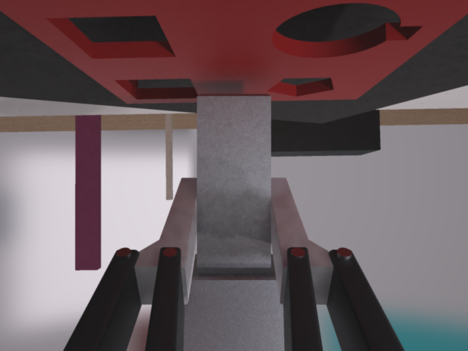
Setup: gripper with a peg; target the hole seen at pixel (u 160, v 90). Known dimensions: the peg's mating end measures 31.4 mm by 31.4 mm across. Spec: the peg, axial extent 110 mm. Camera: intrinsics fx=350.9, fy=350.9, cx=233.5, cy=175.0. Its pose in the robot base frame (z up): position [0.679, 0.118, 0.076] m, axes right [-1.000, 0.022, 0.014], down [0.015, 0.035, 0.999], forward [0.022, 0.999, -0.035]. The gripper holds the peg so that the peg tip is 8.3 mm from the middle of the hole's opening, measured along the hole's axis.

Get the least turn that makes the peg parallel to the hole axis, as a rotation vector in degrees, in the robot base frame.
[2, -1, 0]
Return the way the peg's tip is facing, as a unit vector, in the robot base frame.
[-0.01, -0.03, -1.00]
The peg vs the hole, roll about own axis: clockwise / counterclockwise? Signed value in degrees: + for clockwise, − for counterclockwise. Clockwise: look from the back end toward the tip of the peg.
+1
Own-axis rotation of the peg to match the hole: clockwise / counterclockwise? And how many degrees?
1° counterclockwise
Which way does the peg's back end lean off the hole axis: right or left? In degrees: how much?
1° left
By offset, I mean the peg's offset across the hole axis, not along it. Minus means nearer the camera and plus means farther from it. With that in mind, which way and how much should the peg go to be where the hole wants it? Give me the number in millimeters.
+12.8 mm
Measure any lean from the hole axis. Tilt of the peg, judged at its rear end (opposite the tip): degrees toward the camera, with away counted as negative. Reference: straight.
-2°
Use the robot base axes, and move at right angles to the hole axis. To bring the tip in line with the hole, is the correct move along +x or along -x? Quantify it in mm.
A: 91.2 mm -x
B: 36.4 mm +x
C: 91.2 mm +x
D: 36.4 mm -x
B
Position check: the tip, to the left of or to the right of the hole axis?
Right
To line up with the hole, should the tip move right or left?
Left
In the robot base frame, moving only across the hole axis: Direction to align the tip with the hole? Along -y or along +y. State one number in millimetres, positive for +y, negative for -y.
+8.3
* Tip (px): (233,101)
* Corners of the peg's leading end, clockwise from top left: (200,93), (267,93), (262,107), (205,107)
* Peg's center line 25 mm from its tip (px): (233,154)
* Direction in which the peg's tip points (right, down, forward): [0.00, -1.00, 0.00]
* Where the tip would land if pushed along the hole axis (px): (233,83)
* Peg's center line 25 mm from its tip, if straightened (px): (234,154)
